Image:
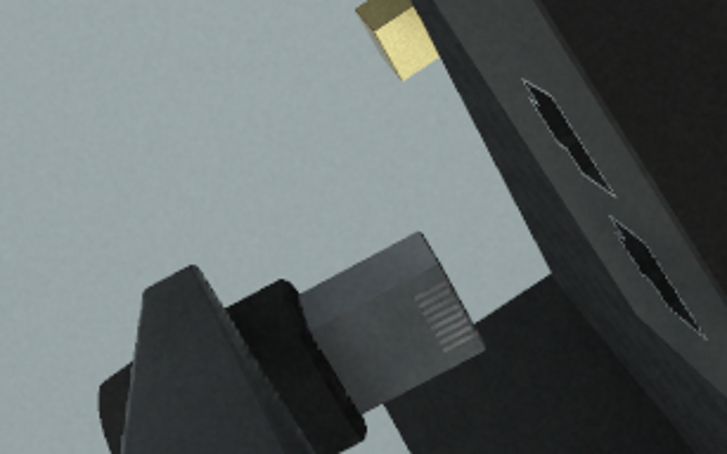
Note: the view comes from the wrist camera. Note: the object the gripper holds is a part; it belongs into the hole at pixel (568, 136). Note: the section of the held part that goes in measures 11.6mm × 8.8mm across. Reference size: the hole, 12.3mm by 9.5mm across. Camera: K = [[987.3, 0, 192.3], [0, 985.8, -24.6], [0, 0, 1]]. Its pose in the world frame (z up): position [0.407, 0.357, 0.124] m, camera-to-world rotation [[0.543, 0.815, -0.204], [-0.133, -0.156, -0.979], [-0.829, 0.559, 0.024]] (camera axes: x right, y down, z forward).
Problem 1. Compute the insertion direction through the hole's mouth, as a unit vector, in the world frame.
[0.00, 0.00, -1.00]
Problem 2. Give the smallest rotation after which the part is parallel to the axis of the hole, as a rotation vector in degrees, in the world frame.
[-1, 5, 0]
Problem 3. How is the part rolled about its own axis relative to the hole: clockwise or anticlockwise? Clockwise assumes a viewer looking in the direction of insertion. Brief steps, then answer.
Across its leading end, its midline runs from (430, 245) to (476, 329)
Matched to the hole, that would run from (428, 242) to (478, 333)
So it's rolled about 8° clockwise
Answer: Clockwise
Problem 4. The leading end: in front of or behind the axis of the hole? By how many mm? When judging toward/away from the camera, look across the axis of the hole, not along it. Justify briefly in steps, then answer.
Leading end at (453, 288), hole at (568, 136)
Gap along the axis ≈ 18.6 mm
Pushed straight in, it lands at (603, 189)
Its miss has a component of 4.7 px away from the viewer
Scale that way ≈ 1.8 px/mm
Offset = 4.7 / 1.8 = 2.6 mm
Answer: Behind, 2.6 mm
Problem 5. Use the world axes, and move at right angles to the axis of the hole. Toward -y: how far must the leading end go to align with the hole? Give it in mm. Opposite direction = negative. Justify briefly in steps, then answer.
Move toward the bottom of the picture ≈ -6.2 mm, along [0.99, 0.16, 0.00]
Move away from the viewer ≈ -2.6 mm, along [0.16, -0.99, 0.00]
y: -6.2 × 0.16 + -2.6 × -0.99 = 1.6 mm
Answer: -1.6
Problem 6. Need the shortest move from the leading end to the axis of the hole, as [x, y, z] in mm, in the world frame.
[-6.5, 1.6, 0.0]
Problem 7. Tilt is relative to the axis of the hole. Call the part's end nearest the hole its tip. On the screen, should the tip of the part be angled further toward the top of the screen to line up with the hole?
Yes
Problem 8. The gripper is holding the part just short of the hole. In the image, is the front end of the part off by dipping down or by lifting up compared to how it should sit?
down
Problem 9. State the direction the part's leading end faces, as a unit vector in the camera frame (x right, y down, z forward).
[0.87, -0.49, -0.06]
